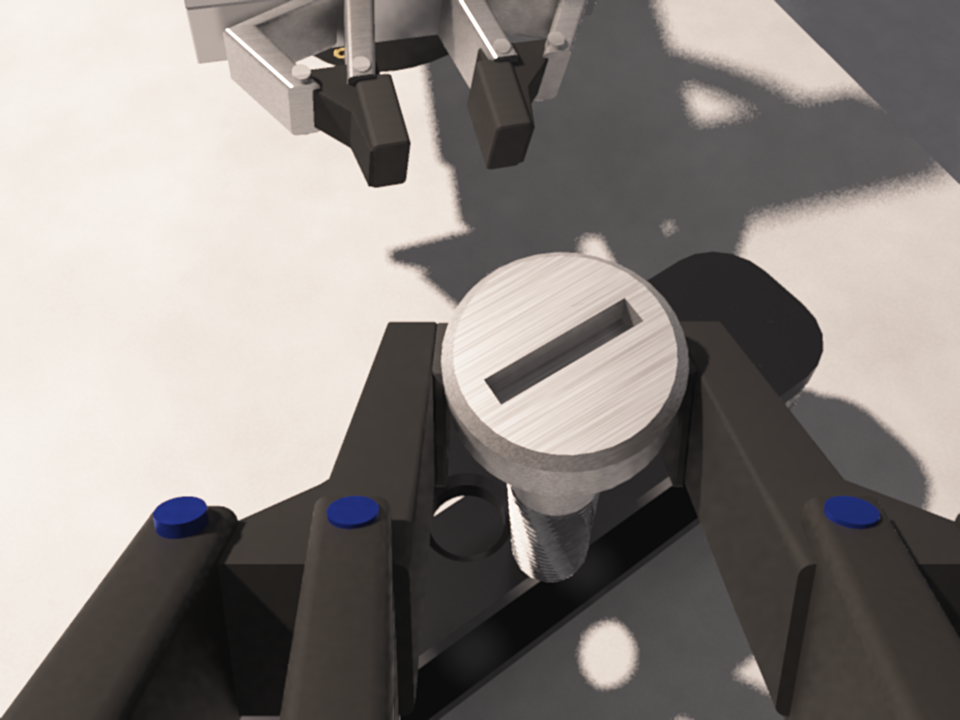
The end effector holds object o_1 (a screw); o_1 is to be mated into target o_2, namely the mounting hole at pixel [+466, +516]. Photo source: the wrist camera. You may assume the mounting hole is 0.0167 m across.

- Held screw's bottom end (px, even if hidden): (549, 545)
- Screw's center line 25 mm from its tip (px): (552, 509)
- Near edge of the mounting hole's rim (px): (463, 552)
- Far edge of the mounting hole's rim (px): (469, 481)
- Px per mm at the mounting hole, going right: 4.6
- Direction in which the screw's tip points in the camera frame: [0.05, 0.45, 0.89]
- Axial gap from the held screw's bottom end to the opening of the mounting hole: 2.9 mm
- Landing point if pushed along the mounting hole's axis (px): (548, 550)
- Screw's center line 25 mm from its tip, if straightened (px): (557, 495)

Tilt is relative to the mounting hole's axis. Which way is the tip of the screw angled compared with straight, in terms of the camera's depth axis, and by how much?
Away from the camera, 6°

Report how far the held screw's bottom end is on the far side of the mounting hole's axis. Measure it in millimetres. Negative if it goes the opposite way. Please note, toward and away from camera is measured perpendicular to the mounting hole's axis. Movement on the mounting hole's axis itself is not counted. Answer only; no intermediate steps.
-6.8

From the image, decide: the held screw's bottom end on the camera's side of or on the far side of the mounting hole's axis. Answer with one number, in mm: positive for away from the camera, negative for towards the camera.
-6.8

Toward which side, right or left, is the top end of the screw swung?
left

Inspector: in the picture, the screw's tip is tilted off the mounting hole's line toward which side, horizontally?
Right
